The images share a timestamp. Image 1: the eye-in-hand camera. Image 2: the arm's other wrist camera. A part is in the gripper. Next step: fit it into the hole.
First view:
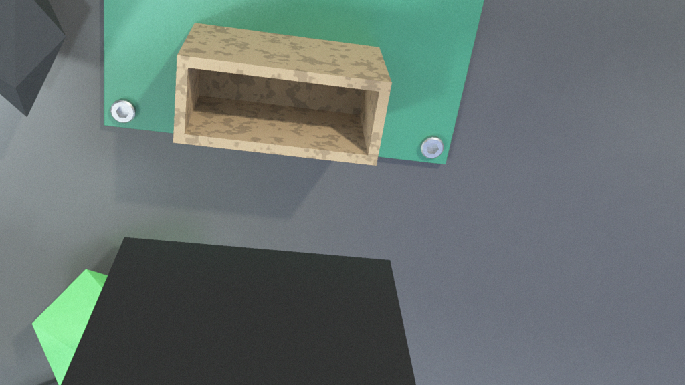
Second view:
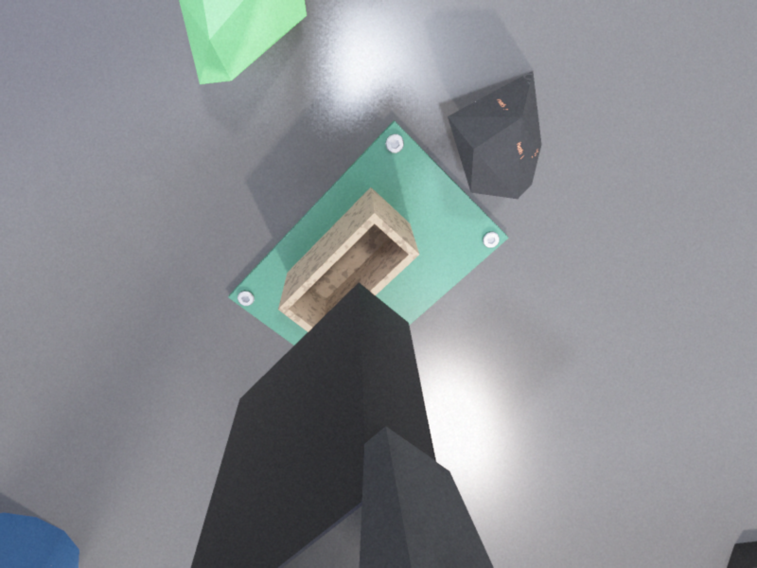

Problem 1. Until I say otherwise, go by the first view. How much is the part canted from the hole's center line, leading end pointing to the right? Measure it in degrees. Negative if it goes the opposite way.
0.0

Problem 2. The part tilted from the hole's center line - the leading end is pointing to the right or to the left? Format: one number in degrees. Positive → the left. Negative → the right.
0.0

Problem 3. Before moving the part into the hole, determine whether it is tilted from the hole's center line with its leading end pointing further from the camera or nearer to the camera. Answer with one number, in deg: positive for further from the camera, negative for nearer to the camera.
0.0

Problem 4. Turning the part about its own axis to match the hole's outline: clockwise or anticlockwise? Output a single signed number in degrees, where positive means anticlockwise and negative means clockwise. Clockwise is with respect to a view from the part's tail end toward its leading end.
-0.8

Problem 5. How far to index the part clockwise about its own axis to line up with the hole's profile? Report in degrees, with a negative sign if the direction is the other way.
0.8

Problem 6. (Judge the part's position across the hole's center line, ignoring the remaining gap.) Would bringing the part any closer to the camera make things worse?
No

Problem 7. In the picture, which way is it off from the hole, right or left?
left

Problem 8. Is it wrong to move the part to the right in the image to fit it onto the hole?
No
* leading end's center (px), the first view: (256, 287)
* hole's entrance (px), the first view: (281, 112)
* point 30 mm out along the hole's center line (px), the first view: (277, 166)
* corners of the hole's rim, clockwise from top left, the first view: (187, 67), (379, 91), (368, 155), (184, 134)
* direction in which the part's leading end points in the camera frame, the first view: [-0.05, -0.46, 0.89]
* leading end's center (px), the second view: (321, 361)
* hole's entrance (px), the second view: (347, 282)
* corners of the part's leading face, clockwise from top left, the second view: (239, 397), (358, 281), (408, 321), (289, 429)
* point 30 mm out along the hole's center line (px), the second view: (347, 327)
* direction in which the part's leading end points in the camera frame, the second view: [-0.05, -0.46, 0.89]
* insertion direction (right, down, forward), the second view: [-0.05, -0.46, 0.89]
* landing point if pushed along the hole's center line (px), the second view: (329, 261)
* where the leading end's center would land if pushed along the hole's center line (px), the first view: (269, 150)

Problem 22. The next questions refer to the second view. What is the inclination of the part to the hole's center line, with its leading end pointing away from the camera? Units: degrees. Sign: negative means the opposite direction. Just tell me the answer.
0.0
